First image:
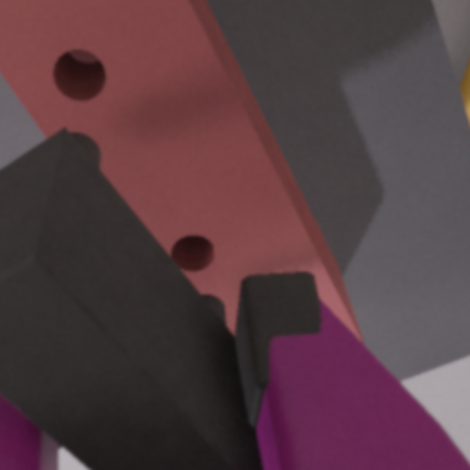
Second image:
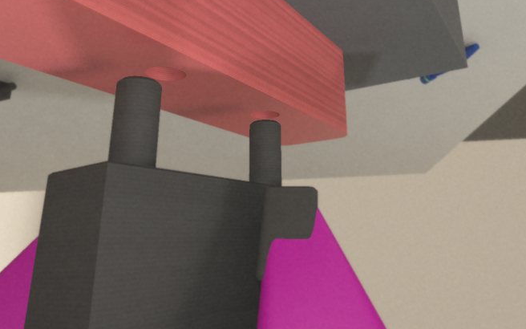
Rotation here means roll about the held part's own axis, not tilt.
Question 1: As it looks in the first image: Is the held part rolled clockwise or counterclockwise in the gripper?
Counterclockwise

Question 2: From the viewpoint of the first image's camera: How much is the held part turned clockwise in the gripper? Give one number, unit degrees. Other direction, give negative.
-32
